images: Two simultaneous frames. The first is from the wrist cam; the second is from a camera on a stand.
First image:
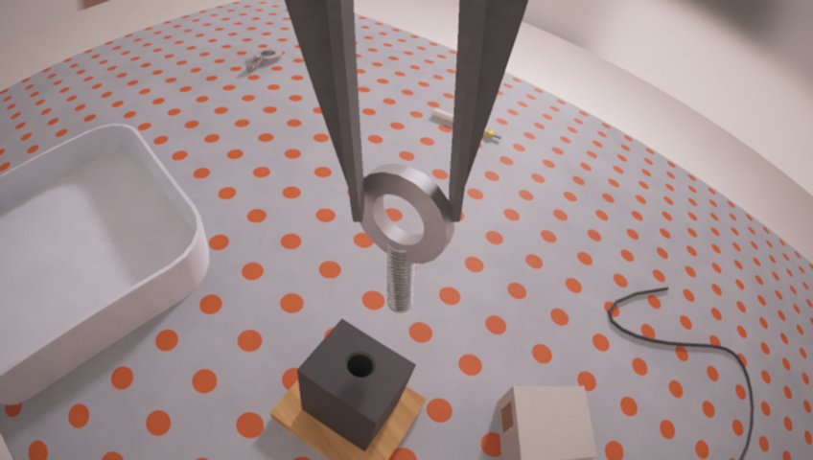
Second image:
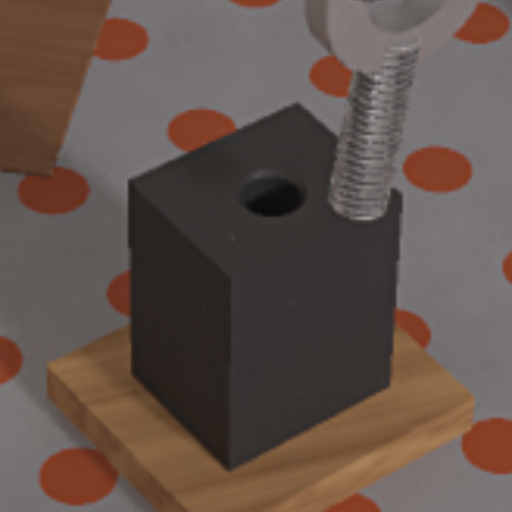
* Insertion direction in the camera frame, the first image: [-0.18, 0.69, 0.70]
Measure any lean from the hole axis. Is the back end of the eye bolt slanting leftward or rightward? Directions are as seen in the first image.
It slants leftward.
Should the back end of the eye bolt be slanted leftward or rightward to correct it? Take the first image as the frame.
It should be slanted rightward.
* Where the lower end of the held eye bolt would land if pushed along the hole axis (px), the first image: (393, 324)
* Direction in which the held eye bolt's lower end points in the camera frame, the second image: [-0.20, 0.79, 0.59]
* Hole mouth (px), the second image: (271, 192)
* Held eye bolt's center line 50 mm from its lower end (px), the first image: (403, 201)
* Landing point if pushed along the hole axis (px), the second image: (353, 273)
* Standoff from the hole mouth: 1.57 cm
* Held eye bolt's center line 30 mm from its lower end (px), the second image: (387, 49)
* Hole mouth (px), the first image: (360, 364)
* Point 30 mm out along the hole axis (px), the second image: (275, 55)
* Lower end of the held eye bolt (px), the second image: (357, 203)
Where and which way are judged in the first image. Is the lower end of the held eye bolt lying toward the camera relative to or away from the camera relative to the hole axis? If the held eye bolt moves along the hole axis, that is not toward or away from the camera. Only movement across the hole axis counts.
Away
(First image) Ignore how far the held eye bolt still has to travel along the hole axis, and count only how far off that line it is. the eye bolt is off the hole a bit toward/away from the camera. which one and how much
away, 22.3 mm
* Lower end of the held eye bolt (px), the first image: (399, 303)
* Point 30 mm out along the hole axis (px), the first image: (368, 326)
